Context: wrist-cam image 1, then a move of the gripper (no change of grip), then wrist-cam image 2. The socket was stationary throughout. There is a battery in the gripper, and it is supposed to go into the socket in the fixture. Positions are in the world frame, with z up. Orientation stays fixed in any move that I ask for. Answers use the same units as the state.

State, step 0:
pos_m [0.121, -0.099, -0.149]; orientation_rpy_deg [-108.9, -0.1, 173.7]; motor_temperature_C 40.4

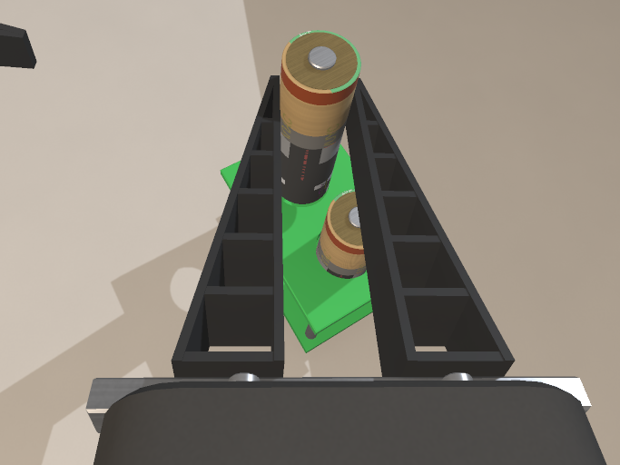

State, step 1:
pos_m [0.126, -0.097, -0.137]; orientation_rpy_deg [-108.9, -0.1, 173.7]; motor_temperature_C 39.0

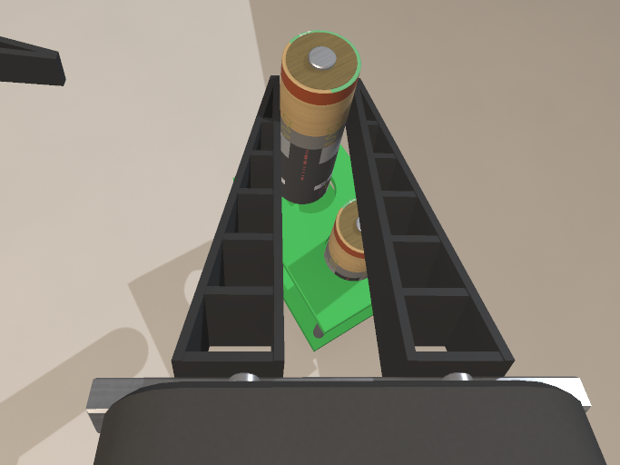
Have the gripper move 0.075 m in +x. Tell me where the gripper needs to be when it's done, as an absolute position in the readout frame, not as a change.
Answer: [0.201, -0.097, -0.137]
